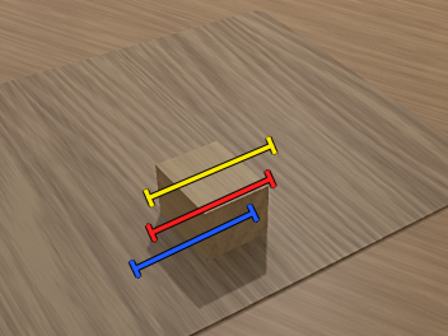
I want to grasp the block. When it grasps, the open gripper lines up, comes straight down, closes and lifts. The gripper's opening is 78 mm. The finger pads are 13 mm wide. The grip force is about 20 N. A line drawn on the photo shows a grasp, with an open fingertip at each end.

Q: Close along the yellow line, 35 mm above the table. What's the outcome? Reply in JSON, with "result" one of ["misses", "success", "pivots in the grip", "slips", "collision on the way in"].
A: {"result": "misses"}
